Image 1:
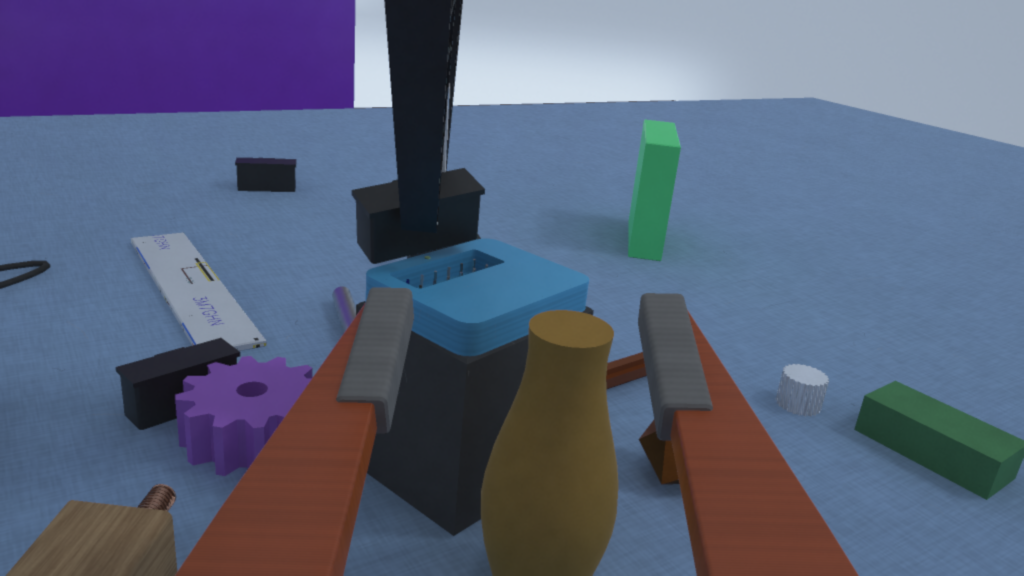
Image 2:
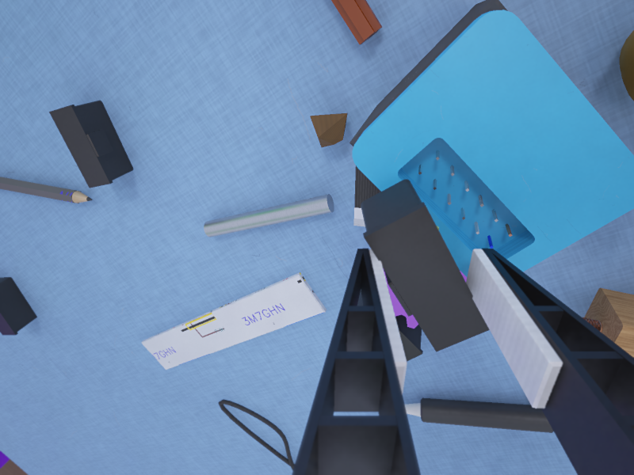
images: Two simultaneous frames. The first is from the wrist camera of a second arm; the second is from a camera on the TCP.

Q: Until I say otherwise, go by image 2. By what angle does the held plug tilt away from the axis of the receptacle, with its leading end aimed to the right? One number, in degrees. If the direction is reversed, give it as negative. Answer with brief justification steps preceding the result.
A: Leading end at [413, 245]
20 mm back along its center line: [431, 286]
If it were straight, that would be at [409, 285]
The difference has a component of 22.0 px to the right
At about 4.29 px/mm, that's 22.0 / 4.29 = 5.1 mm
Its rear end leans asin(5.1 / 20) = 15° that way, so its leading end points to the left
So: -15

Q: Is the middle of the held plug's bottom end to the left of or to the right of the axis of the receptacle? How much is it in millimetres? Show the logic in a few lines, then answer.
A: Leading end at [413, 245], receptacle at [465, 206]
Gap along the axis ≈ 4.0 mm
Pushed straight in, it lands at [414, 238]
Its miss has a component of 50.9 px to the left
Scale that way ≈ 3.7 px/mm
Offset = 50.9 / 3.7 = 13.8 mm
So: left, 13.8 mm

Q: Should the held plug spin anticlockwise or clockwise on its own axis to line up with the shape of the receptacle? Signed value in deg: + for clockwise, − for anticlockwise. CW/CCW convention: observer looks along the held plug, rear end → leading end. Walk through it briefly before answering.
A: Across its leading end, its midline runs from [391, 256] to [437, 233]
Matched to the receptacle, that would run from [395, 261] to [433, 228]
So it's rolled about 17° clockwise
So: -17

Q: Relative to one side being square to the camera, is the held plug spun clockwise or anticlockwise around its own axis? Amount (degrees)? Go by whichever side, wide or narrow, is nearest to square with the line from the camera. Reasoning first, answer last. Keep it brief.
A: Across its leading end, its midline runs from [391, 256] to [437, 233]
Square to the camera, that would run from [390, 254] to [438, 235]
So it's rolled about 6° anticlockwise
So: anticlockwise, 6°

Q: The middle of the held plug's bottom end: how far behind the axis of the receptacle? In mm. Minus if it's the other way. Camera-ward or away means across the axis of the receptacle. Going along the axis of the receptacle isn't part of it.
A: 9.9

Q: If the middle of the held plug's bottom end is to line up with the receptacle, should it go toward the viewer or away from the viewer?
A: toward

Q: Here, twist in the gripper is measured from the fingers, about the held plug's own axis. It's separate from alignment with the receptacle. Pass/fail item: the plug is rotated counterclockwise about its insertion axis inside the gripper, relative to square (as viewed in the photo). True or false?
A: True

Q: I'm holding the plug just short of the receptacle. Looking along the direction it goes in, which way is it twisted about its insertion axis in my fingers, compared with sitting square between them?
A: Counterclockwise

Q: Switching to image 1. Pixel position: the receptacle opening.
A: [448, 267]

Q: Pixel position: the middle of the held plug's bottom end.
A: [418, 240]

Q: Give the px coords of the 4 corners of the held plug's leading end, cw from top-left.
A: [355, 241], [459, 217], [478, 239], [372, 265]

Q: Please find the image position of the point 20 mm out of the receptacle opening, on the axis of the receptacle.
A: [452, 209]

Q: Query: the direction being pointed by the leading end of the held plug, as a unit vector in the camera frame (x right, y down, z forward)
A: [-0.09, 0.79, 0.61]

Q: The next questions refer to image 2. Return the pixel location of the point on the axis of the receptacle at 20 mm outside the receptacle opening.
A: [470, 241]

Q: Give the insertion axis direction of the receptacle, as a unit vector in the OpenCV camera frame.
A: [0.26, -0.47, 0.85]

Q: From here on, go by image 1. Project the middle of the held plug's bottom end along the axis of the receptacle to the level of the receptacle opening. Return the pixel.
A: [417, 251]

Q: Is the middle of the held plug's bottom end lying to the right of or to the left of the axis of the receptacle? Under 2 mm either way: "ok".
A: left

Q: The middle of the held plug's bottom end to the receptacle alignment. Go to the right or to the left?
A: right
